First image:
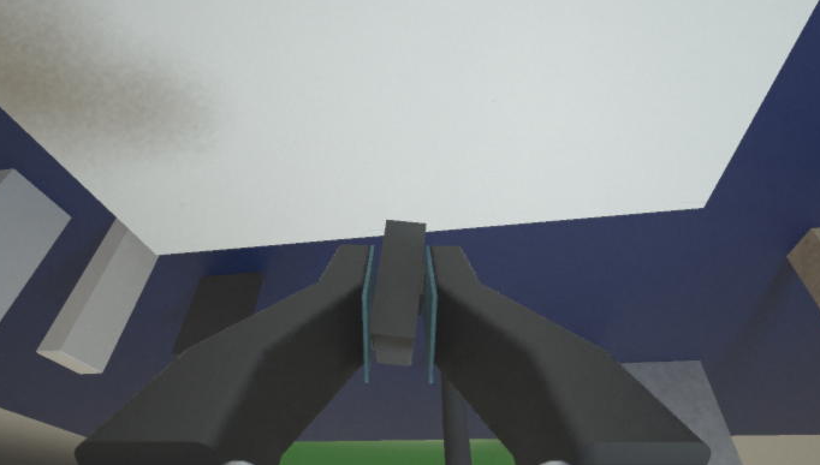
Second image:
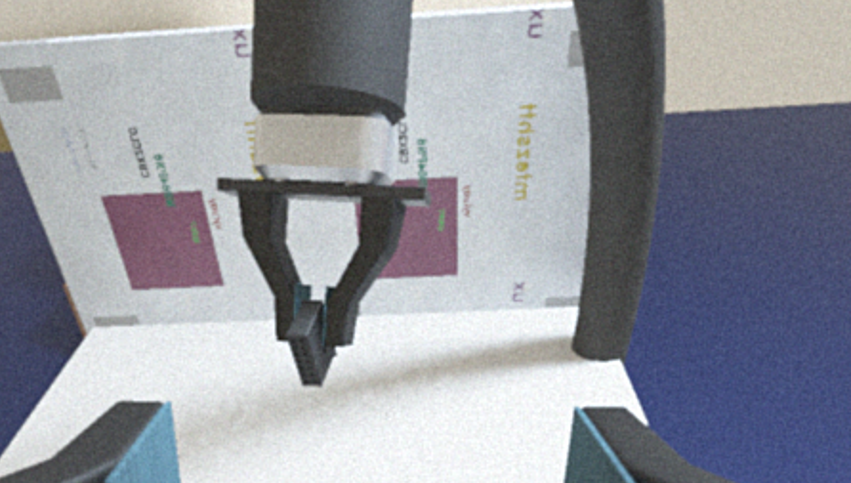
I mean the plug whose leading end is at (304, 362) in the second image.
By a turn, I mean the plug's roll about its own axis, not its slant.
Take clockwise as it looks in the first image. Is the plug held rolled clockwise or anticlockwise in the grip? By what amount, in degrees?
6° clockwise
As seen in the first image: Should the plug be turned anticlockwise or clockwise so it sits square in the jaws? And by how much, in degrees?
6° anticlockwise
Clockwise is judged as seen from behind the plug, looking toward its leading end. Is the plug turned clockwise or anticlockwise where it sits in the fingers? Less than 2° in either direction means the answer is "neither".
clockwise
